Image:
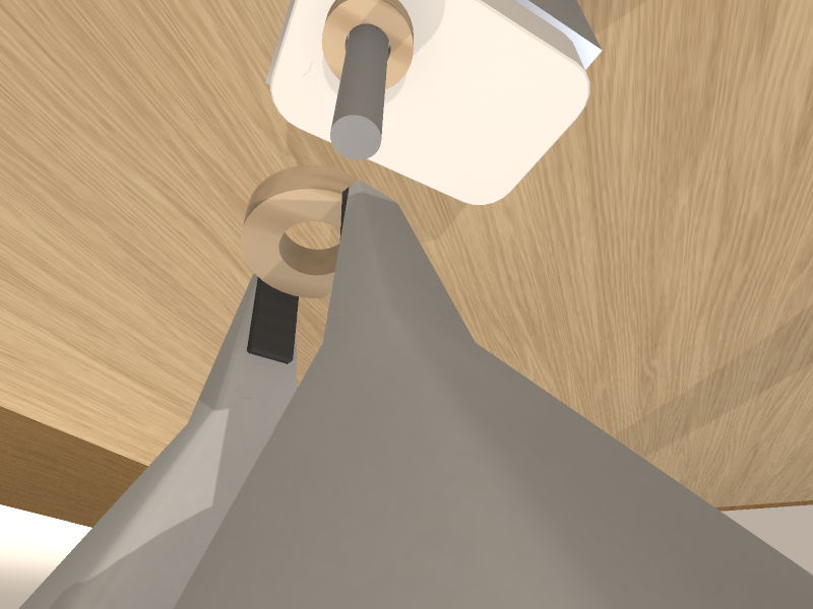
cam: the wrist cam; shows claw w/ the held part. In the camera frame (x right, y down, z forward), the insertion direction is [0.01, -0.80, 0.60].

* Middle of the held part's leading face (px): (316, 224)
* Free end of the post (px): (355, 138)
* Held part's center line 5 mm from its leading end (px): (315, 244)
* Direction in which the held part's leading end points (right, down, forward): [-0.10, -0.73, 0.67]
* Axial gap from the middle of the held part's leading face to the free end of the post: 22.8 mm
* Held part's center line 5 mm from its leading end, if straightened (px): (312, 246)
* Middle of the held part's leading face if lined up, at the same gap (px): (344, 221)
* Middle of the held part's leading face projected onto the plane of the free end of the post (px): (332, 140)

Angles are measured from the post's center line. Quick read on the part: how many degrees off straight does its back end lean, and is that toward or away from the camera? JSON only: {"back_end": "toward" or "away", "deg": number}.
{"back_end": "toward", "deg": 7}

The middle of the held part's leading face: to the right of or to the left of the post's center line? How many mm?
4.3 mm left

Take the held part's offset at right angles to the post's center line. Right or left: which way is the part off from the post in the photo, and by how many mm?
Left, 4.3 mm

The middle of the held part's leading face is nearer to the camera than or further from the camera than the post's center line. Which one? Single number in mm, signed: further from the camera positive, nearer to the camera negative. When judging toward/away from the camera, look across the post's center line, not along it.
1.6

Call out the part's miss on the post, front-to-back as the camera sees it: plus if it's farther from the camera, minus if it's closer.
+1.6 mm

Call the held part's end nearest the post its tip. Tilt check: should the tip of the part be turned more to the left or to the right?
right

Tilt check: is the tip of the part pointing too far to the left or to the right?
left
